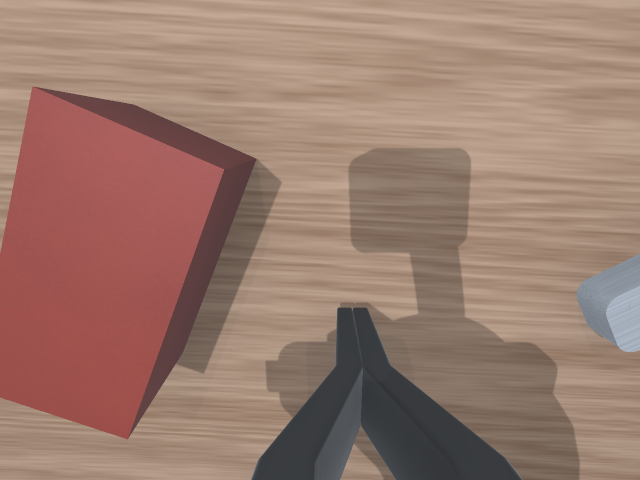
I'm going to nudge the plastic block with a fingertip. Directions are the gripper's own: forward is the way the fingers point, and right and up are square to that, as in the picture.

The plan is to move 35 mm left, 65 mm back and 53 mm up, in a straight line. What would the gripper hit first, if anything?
Nothing

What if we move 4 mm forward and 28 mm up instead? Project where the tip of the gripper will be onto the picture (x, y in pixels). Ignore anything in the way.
(353, 249)

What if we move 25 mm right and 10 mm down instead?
(425, 360)
